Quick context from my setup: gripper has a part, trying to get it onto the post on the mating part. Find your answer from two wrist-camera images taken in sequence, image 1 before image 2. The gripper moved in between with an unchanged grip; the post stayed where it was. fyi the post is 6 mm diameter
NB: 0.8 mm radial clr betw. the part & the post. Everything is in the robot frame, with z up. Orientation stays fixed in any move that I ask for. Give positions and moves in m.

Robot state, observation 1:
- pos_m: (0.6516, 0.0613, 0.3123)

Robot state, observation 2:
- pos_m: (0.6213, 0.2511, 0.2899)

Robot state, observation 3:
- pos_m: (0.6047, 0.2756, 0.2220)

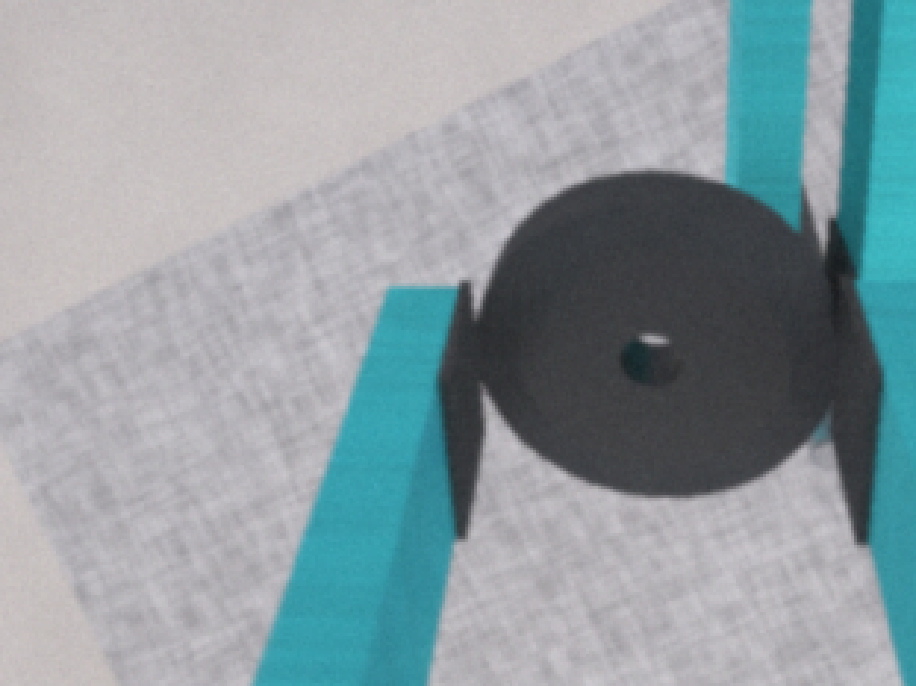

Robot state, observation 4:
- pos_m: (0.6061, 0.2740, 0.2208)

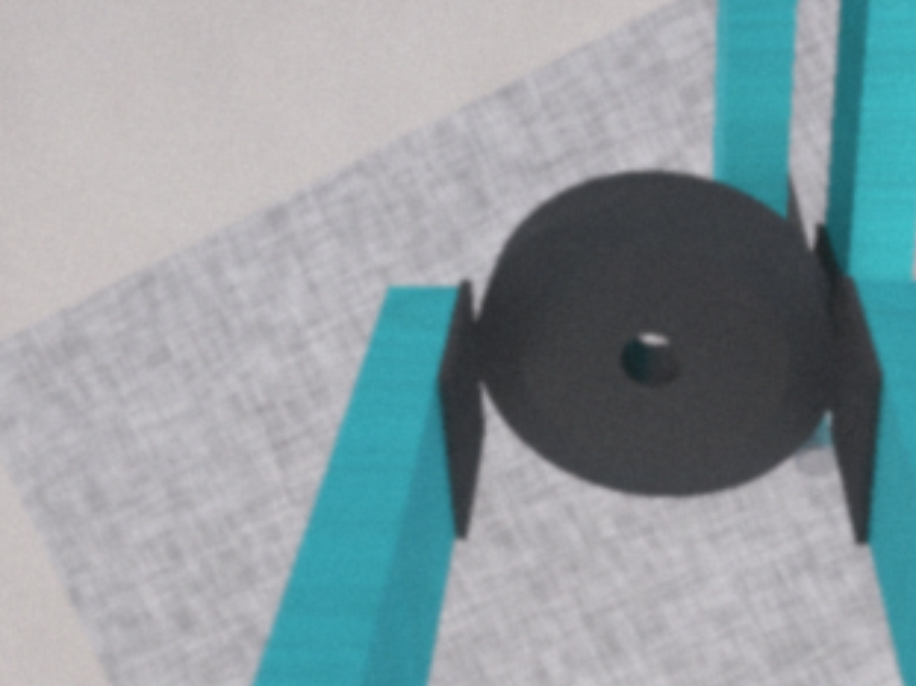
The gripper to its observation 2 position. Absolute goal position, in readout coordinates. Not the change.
(0.6213, 0.2511, 0.2899)
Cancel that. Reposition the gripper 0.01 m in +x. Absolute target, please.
(0.6161, 0.2740, 0.2208)
